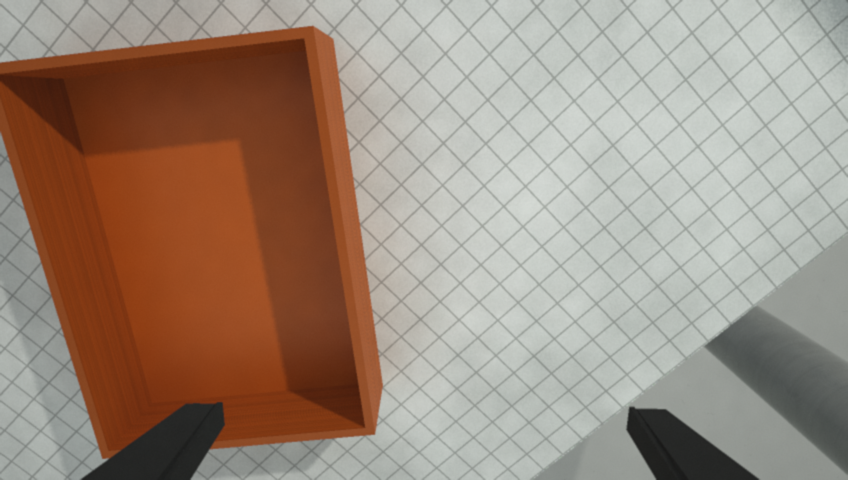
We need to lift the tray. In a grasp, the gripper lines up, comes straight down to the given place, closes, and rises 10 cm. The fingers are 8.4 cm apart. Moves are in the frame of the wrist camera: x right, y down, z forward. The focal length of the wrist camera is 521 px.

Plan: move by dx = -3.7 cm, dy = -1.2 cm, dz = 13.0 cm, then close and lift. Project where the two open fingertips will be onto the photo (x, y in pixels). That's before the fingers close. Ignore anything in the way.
(251, 292) and (434, 294)

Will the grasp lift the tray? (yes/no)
yes

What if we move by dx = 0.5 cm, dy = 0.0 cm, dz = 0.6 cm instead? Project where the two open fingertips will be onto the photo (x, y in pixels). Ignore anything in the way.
(257, 403) and (638, 407)

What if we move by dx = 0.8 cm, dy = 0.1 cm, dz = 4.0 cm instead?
(305, 369) and (599, 373)

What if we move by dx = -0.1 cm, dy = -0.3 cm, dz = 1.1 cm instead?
(237, 385) and (602, 389)
